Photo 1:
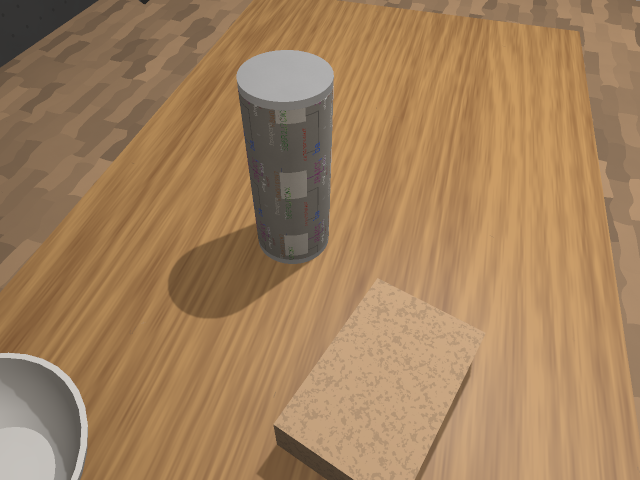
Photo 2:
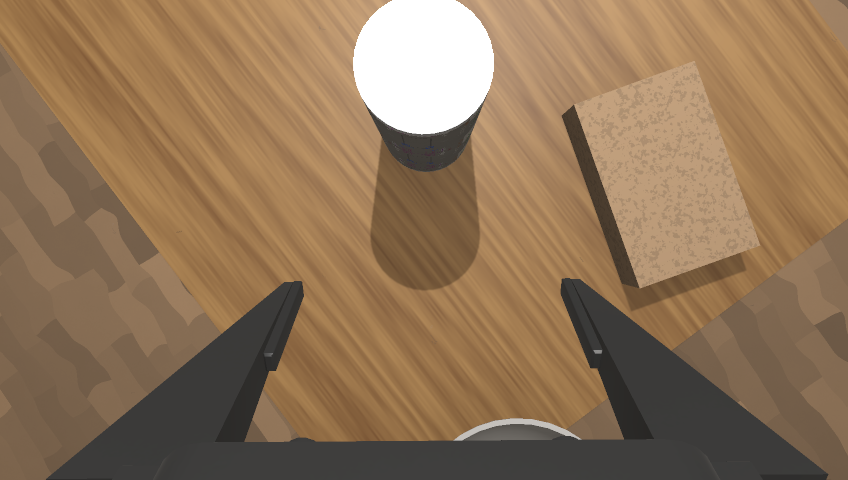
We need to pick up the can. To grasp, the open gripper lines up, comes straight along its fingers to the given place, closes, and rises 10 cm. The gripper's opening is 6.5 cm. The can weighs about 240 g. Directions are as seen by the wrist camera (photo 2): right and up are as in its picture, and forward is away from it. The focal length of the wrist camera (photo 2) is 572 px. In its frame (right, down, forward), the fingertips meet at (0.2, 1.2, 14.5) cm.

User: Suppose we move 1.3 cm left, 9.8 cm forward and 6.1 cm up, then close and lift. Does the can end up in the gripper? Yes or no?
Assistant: No

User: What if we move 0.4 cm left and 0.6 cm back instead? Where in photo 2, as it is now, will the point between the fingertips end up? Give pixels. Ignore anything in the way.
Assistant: (414, 288)

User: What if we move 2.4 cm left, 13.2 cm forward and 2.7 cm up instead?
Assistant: (378, 208)

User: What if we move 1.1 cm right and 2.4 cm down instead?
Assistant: (475, 381)
